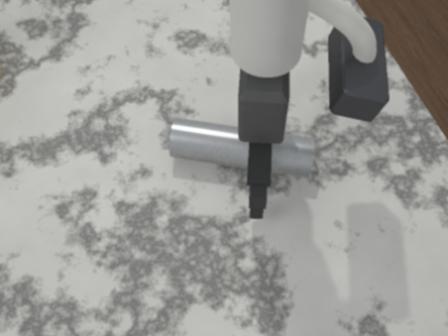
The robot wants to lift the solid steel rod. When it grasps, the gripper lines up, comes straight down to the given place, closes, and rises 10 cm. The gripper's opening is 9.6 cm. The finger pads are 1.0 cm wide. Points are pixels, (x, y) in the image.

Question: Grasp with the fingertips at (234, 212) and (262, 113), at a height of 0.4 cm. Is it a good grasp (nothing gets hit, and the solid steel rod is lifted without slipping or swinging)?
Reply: Yes.
